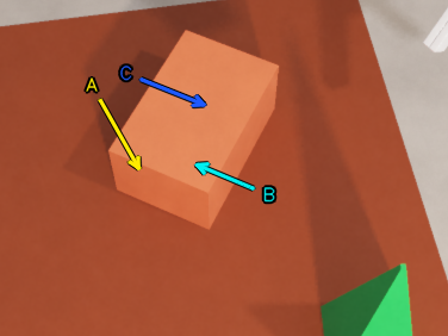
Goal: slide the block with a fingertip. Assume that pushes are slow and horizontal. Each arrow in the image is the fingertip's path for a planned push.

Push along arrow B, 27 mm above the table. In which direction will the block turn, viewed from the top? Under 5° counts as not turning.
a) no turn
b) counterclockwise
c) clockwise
c
